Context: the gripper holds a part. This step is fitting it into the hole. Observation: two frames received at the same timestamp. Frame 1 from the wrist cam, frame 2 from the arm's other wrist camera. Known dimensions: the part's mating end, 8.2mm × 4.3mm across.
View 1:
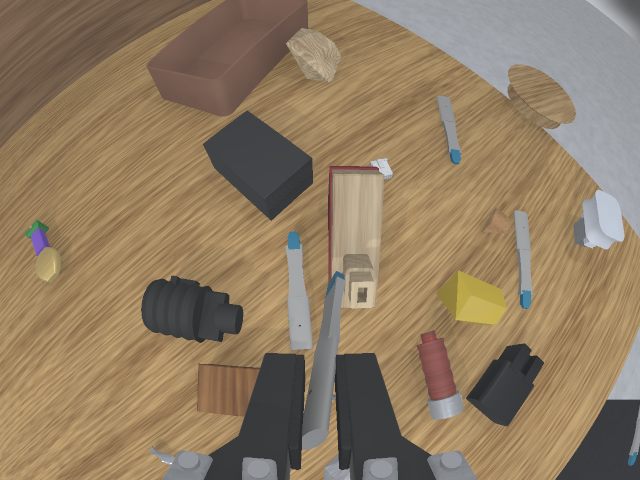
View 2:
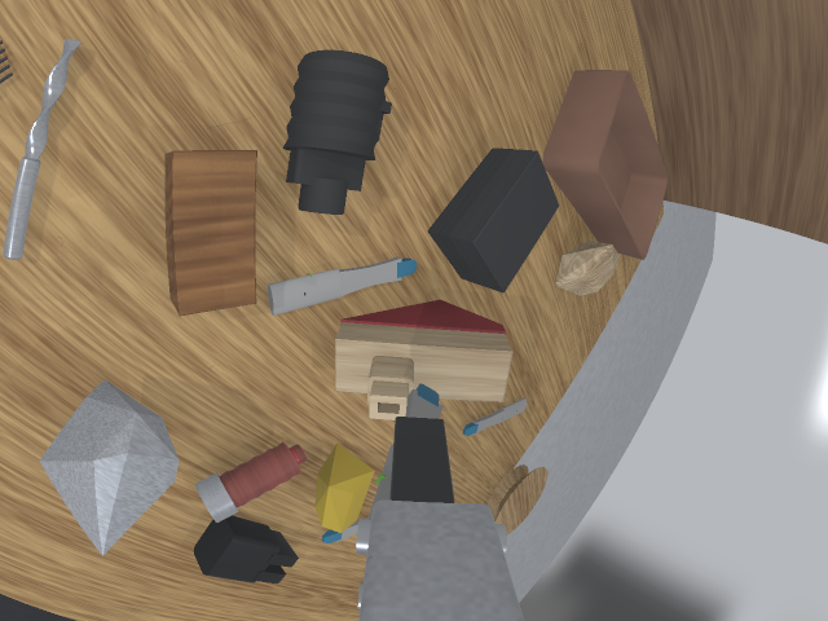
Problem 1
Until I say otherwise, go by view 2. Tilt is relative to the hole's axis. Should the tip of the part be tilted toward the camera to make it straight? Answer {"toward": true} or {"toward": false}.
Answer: {"toward": true}
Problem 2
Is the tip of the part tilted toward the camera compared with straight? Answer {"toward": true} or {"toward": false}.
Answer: {"toward": false}
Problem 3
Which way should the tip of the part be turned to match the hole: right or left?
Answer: Left
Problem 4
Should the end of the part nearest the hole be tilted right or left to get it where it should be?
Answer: left
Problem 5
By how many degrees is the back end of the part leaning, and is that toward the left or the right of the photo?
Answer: 6°, toward the left.
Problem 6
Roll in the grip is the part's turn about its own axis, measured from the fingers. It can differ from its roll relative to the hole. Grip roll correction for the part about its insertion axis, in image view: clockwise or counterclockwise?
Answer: counterclockwise
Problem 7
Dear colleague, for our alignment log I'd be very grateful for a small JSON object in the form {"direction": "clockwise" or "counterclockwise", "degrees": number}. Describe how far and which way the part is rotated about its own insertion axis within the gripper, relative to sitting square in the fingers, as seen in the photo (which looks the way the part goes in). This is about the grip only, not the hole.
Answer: {"direction": "clockwise", "degrees": 25}
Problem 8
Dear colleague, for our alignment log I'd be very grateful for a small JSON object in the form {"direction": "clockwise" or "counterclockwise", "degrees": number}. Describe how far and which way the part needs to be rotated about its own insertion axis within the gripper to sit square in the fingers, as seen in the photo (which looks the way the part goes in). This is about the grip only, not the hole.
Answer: {"direction": "counterclockwise", "degrees": 25}
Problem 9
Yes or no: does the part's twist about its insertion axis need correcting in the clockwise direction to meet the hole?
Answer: No
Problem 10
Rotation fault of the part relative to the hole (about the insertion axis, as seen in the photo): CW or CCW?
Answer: CW
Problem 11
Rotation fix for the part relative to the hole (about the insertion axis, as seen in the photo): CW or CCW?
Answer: CCW
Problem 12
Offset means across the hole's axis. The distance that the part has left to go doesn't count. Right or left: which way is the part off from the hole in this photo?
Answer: It's off to the right.
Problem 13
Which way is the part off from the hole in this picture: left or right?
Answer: right
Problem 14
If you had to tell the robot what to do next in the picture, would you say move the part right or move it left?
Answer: I'd say move it left.
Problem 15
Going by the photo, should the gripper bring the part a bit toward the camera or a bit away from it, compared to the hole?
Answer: A bit away from the camera, 12.5 mm.
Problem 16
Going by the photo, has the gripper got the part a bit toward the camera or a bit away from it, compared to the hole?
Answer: A bit toward the camera, 12.5 mm.
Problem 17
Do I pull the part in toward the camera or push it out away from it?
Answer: Push it out away from the camera, 12.5 mm.
